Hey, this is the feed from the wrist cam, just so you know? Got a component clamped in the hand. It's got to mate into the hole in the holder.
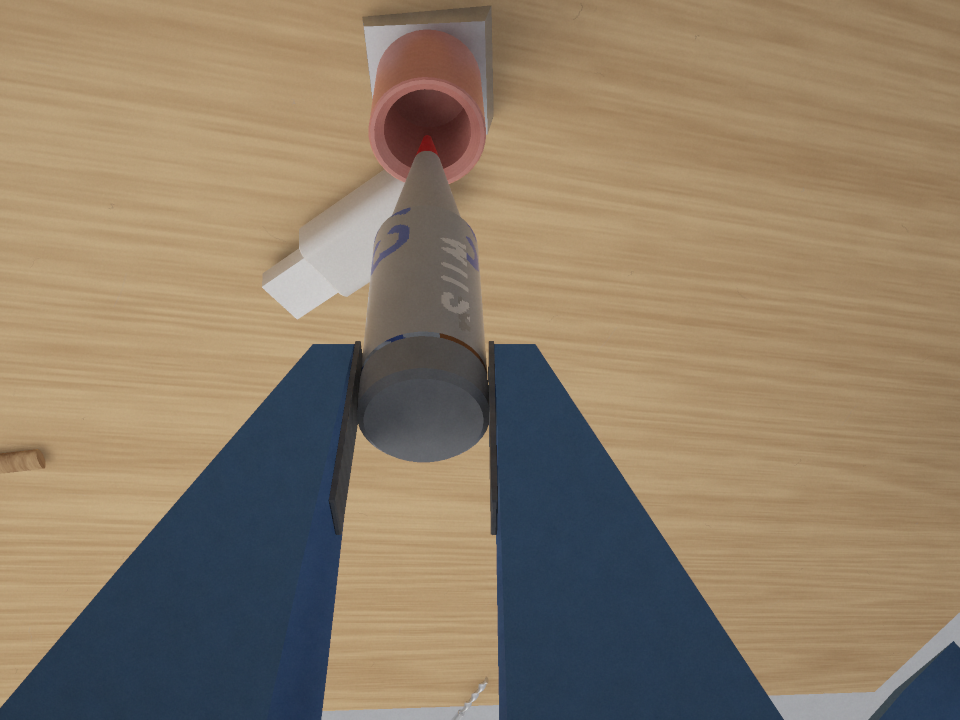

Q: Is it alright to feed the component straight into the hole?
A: Yes. It's lined up and straight, so slide it straight in.
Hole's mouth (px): [427, 135]
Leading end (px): [427, 139]
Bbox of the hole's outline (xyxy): [383, 93, 471, 175]
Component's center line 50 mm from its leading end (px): [425, 271]
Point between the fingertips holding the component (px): [425, 358]
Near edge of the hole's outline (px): [428, 93]
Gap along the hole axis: 1.7 mm
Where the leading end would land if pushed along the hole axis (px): [427, 135]
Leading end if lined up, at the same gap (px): [427, 139]
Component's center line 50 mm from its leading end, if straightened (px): [424, 269]
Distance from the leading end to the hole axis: 0.0 mm
